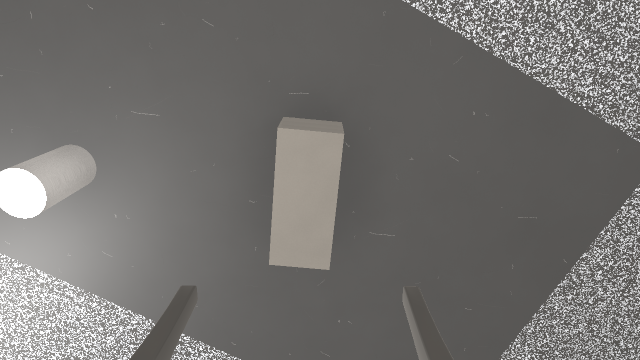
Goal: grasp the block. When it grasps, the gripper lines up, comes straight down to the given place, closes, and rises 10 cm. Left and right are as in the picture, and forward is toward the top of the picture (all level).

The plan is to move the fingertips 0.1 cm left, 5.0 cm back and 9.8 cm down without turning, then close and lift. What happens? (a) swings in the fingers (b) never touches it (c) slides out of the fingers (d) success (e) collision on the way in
b

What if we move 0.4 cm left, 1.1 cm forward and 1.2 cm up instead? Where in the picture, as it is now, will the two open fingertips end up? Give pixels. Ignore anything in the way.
(173, 284) and (398, 285)

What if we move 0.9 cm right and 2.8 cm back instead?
(223, 352) and (419, 353)

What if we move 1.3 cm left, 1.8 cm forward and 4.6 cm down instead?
(193, 207) and (362, 207)

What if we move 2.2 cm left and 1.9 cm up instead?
(119, 321) and (347, 322)

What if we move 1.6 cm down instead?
(207, 272) and (396, 272)

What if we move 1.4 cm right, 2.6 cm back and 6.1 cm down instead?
(258, 273) and (406, 273)

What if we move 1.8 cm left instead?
(152, 292) and (357, 293)
